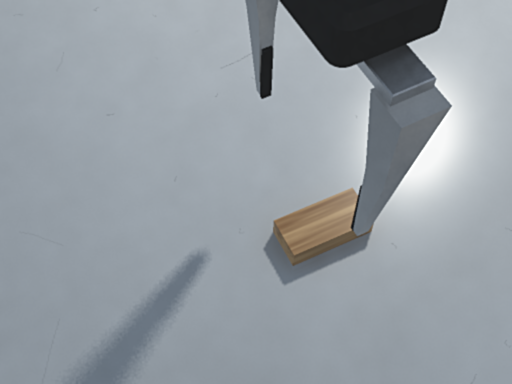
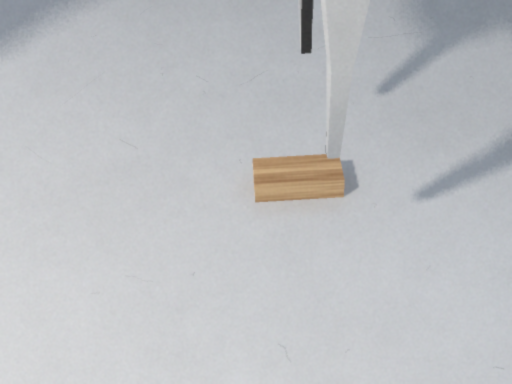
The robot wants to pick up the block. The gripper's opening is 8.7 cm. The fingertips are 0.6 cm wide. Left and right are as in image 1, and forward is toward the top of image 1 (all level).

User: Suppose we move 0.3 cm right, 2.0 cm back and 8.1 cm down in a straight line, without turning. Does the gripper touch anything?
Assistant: Yes.
